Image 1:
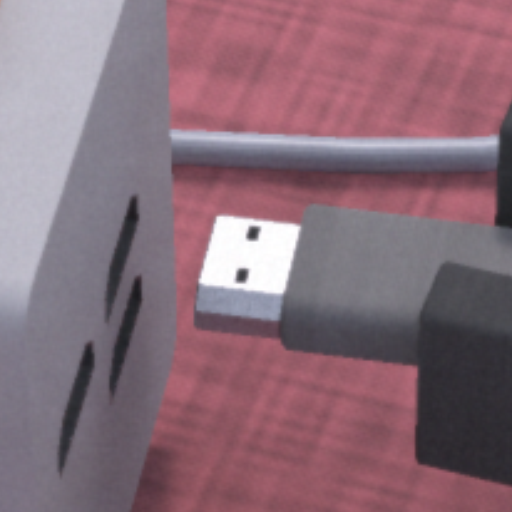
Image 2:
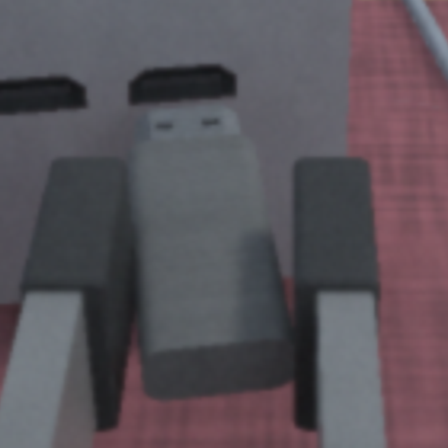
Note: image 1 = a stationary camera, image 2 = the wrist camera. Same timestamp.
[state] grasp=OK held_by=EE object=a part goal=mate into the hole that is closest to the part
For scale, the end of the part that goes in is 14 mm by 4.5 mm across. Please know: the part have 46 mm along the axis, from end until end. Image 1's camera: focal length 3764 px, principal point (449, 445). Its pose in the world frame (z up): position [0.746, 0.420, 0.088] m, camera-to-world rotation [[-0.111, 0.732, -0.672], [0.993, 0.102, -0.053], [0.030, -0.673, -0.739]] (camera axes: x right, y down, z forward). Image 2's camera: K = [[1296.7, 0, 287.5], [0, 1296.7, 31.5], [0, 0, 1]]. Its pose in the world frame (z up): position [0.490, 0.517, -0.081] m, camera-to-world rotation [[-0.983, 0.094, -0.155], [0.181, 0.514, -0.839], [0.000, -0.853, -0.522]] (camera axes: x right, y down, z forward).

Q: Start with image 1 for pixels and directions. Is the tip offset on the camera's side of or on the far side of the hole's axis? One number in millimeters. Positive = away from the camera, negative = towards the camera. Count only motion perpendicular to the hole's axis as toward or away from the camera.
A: -0.1
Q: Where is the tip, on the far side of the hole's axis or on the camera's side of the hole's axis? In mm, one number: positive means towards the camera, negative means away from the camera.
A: 0.1
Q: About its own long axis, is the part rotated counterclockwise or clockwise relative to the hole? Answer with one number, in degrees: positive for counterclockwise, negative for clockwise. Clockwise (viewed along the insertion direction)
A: 0
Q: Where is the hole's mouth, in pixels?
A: (121, 251)
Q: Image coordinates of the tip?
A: (206, 264)
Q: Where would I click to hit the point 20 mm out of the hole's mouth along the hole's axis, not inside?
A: (314, 277)
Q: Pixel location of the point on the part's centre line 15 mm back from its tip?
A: (352, 282)
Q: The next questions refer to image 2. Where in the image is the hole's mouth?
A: (182, 83)
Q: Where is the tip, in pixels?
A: (185, 120)
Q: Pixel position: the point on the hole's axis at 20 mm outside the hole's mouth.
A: (193, 169)
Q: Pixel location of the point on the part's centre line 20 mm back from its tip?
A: (198, 212)
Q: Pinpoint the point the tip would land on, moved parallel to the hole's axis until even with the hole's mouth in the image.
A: (180, 83)
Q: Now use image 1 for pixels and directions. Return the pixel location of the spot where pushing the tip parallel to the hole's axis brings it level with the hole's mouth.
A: (121, 253)
